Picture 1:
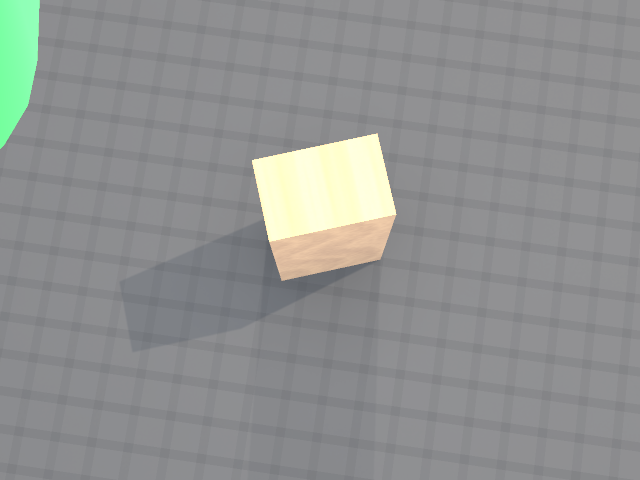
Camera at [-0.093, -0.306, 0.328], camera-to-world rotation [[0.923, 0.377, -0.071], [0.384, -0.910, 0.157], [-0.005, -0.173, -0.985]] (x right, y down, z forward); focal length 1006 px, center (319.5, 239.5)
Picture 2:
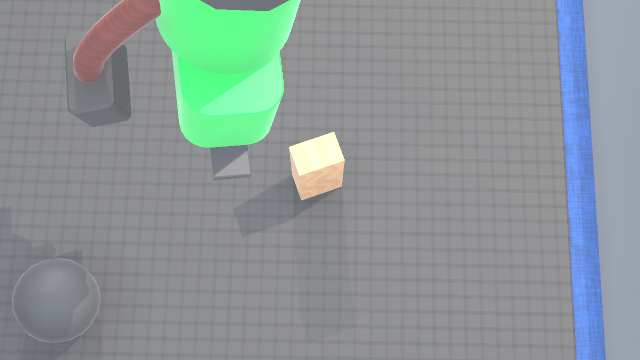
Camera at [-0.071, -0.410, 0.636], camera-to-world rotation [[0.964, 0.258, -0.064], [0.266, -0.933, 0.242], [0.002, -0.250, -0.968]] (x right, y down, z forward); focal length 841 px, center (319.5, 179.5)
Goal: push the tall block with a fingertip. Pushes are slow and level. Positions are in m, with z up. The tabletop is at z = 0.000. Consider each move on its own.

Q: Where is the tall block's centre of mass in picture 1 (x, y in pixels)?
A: [323, 215]

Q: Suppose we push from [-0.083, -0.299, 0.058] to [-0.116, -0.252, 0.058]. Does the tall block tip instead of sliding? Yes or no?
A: Yes

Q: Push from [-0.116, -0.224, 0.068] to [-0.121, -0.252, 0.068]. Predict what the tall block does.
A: It starts to tip over.
